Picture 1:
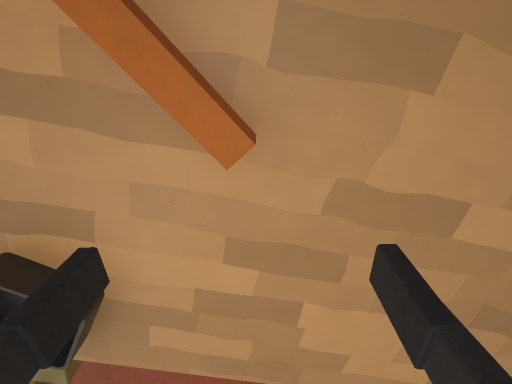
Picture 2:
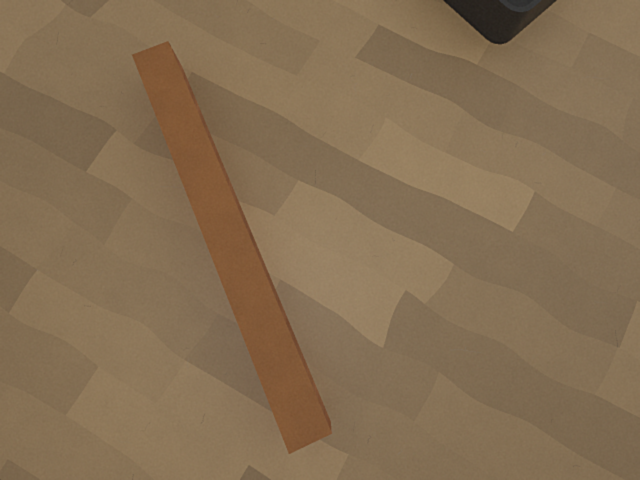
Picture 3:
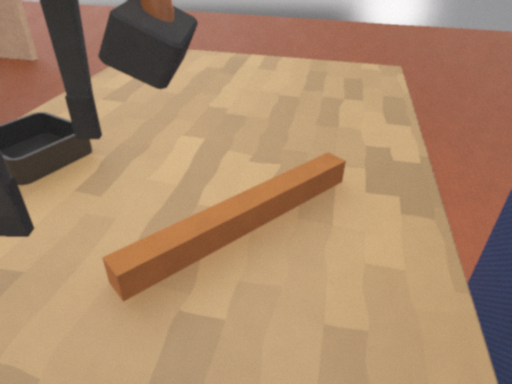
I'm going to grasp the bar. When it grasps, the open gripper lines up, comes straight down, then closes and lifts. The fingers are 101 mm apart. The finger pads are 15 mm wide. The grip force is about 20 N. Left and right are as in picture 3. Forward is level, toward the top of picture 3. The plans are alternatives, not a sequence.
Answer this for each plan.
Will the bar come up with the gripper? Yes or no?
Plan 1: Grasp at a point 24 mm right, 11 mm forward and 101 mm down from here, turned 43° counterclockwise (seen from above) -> Yes
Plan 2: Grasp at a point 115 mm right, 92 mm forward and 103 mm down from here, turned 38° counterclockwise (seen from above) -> Yes
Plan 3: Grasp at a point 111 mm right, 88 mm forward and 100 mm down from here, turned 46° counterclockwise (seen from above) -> Yes
